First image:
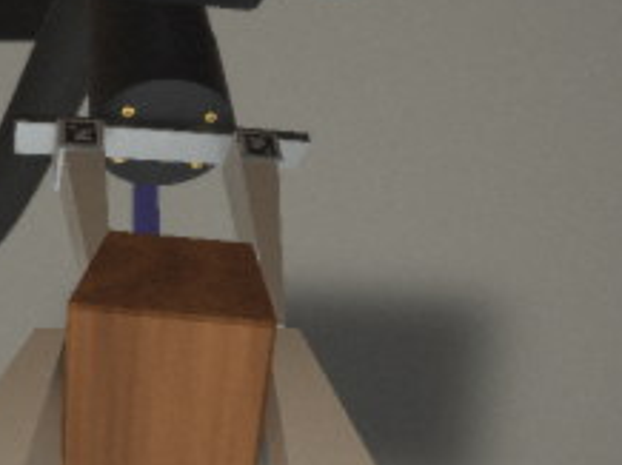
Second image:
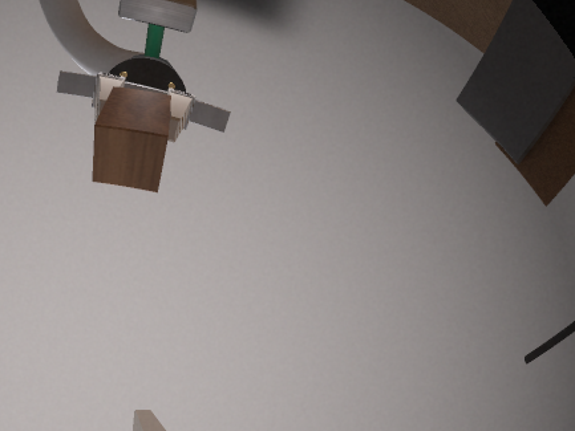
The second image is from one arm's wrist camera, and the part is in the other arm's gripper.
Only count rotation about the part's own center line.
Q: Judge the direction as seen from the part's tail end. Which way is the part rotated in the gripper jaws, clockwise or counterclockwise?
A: Clockwise
